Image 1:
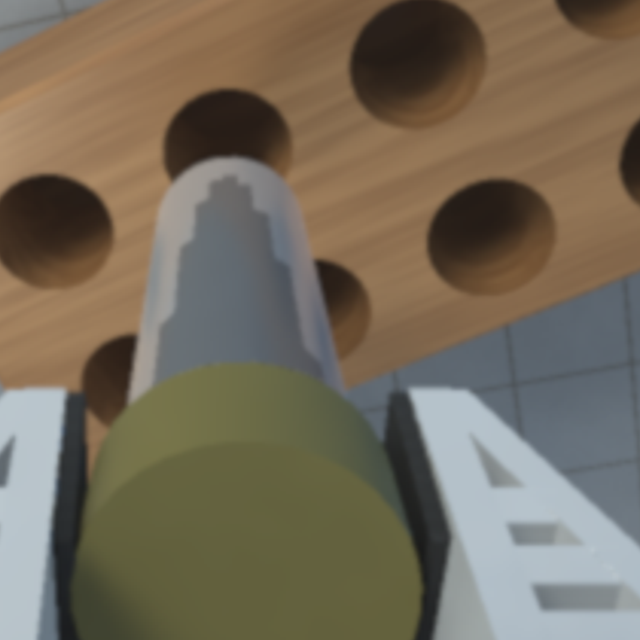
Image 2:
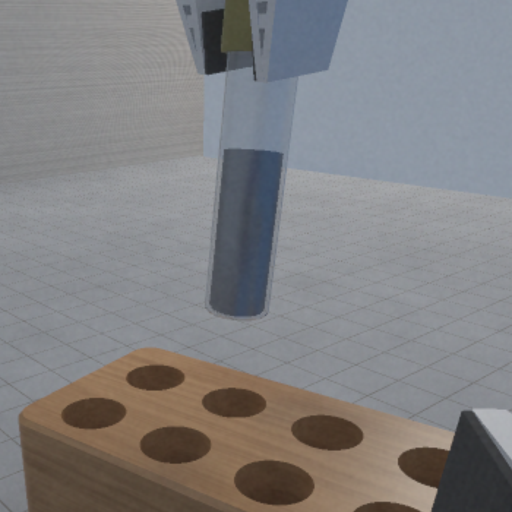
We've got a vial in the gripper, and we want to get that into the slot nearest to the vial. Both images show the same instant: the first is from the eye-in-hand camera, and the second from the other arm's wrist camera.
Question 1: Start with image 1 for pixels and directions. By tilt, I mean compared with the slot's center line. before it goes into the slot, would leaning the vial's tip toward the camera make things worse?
no
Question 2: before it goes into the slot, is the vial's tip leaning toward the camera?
no
